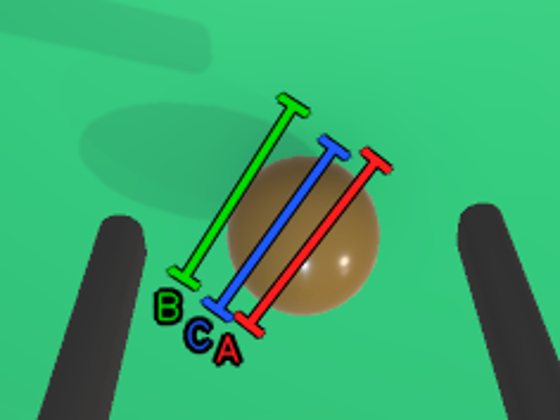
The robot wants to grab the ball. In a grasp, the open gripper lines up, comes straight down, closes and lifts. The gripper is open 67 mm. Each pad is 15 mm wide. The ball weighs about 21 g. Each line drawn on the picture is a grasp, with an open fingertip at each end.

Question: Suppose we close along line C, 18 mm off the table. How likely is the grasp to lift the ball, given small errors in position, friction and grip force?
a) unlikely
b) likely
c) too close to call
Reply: b
